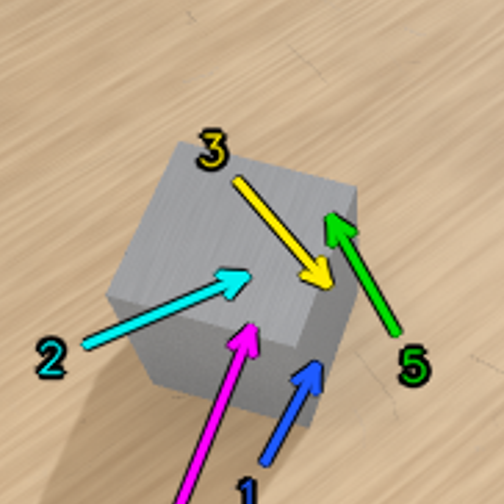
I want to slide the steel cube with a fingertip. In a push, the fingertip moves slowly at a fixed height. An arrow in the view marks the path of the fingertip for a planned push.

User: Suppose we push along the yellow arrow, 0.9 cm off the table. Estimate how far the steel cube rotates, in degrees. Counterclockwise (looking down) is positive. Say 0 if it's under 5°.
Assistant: -26
